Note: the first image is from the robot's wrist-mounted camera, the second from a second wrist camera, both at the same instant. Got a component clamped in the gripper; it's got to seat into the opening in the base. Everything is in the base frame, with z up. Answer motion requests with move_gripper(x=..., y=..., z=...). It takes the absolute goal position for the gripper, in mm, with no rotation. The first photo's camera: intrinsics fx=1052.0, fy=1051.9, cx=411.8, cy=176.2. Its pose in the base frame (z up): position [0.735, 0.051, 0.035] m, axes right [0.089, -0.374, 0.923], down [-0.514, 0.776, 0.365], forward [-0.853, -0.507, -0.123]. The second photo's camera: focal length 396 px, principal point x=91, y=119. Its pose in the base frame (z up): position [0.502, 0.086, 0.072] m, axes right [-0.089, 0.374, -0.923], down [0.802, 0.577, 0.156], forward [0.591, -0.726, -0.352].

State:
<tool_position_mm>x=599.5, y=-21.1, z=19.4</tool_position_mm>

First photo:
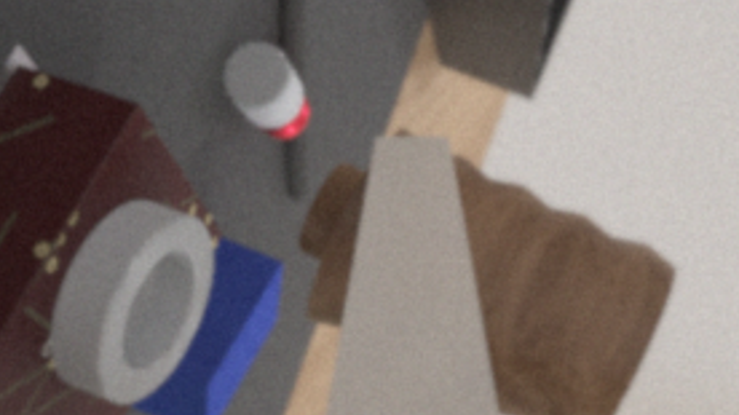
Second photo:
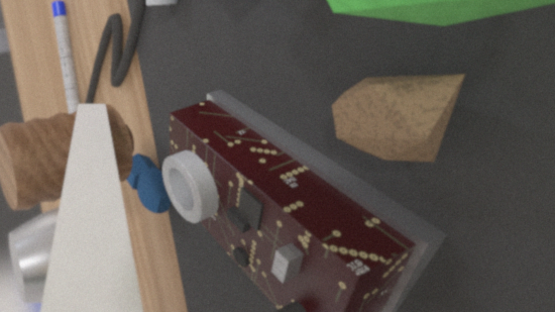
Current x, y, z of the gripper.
x=599.5, y=-21.1, z=19.4
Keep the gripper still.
move_gripper(x=599.5, y=-21.1, z=19.4)
